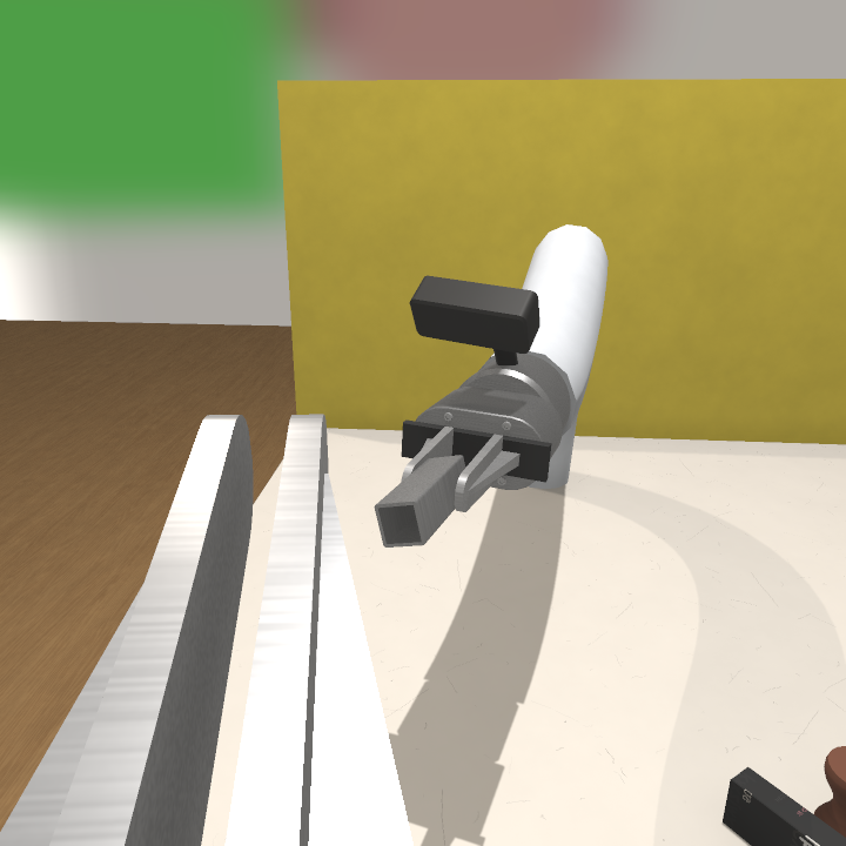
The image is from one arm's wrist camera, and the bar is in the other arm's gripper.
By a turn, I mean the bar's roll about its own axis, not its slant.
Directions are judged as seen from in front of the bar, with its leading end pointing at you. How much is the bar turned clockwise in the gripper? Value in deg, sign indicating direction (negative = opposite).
-16
